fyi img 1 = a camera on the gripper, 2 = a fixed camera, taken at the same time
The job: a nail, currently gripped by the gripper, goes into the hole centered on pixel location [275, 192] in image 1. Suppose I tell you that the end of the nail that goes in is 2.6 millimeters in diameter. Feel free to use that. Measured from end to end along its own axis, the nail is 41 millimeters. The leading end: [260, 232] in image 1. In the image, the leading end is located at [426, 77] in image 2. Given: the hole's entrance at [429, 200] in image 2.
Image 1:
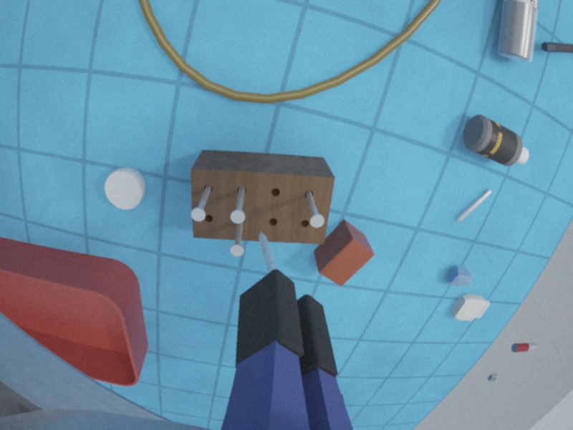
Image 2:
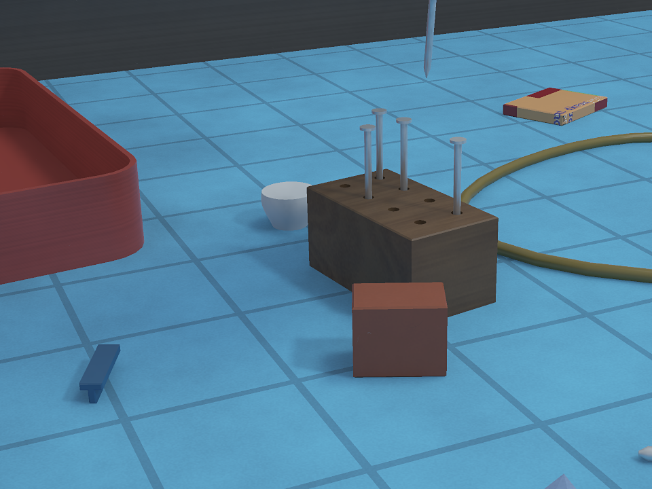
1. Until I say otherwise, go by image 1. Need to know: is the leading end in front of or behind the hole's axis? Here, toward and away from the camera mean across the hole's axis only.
in front

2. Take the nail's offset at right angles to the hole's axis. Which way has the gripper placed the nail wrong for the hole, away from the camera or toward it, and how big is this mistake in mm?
Toward the camera, 4 mm.

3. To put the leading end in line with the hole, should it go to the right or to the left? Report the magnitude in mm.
right, 7 mm

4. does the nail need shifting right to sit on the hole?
yes

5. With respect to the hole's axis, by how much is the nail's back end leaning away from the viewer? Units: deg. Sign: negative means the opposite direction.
3

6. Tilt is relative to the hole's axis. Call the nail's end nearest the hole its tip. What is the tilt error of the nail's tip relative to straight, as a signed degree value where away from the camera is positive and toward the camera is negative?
-3°
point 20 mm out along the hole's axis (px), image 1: [277, 211]
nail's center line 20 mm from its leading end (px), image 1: [271, 268]
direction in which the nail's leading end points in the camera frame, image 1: [-0.23, -0.50, 0.84]
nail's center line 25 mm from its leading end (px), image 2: [431, 10]
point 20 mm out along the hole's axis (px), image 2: [429, 148]
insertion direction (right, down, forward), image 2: [0.03, 0.93, 0.37]
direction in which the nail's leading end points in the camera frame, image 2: [-0.03, 0.85, 0.52]
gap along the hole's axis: 44 mm
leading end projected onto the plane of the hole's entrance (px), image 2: [425, 193]
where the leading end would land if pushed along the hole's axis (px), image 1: [261, 184]
